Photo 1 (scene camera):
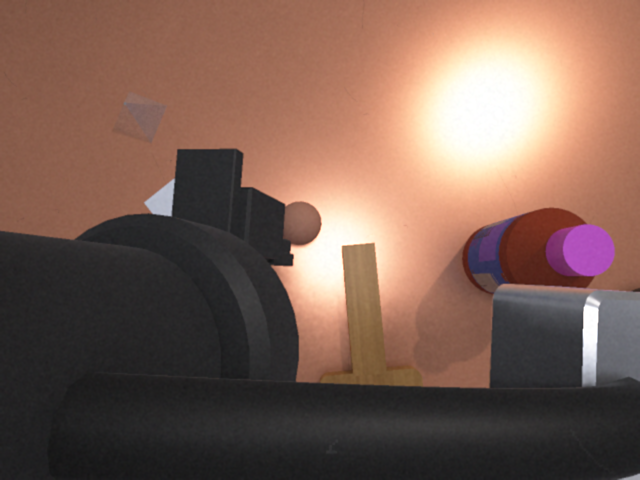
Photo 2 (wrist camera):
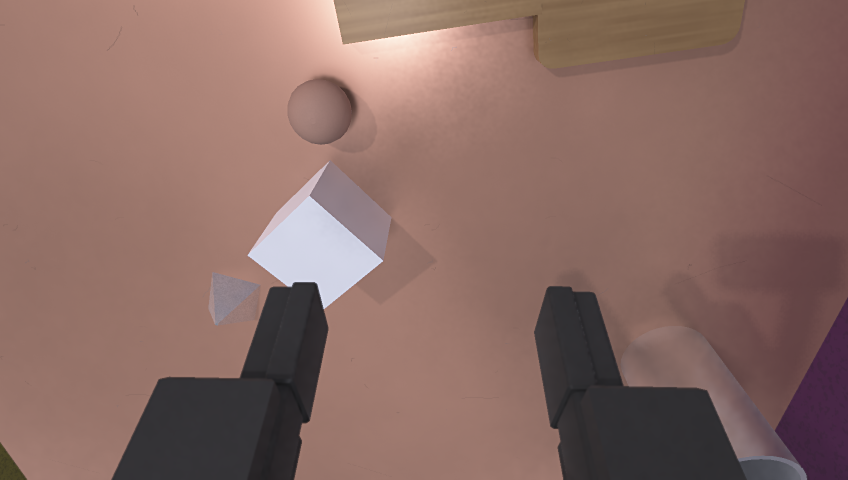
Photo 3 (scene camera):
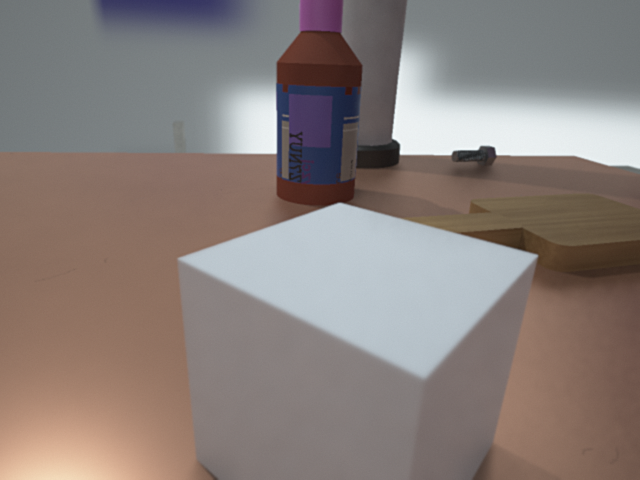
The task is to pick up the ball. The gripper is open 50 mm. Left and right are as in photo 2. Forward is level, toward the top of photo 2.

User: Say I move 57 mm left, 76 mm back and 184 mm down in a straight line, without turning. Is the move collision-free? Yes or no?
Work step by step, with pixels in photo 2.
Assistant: Path of the gripper's tip: [431, 308] to [347, 224]
Height above the table: 185 mm to 1 mm
After 145 mm, a finger hits the cube at [312, 246].
Answer: No
